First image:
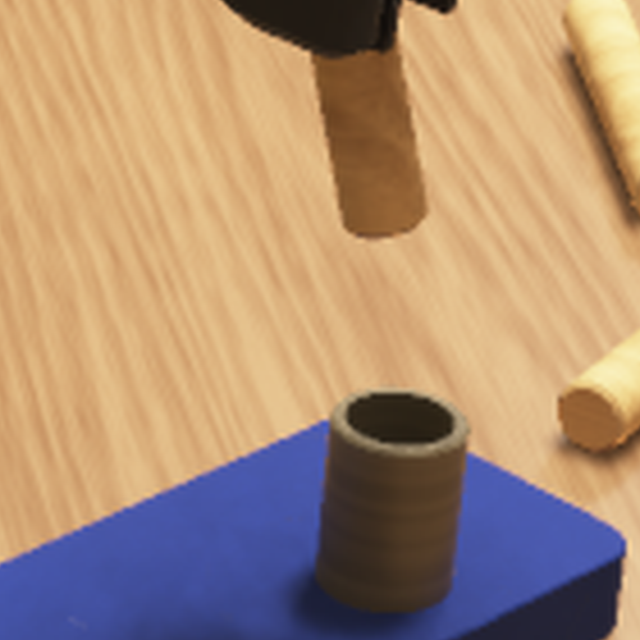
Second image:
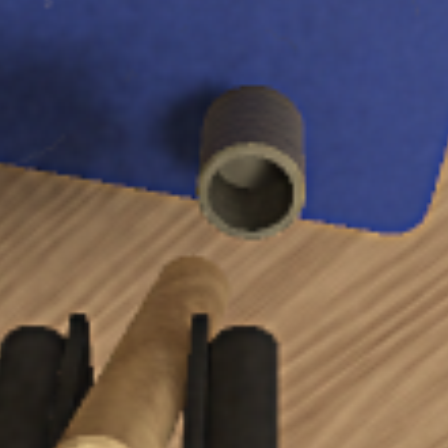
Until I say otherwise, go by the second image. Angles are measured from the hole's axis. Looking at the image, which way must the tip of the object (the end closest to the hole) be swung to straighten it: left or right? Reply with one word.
left
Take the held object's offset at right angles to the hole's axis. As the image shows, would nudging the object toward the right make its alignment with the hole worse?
No
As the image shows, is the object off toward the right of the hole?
No
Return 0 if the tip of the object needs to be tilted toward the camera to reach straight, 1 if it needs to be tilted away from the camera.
0
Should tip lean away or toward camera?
toward
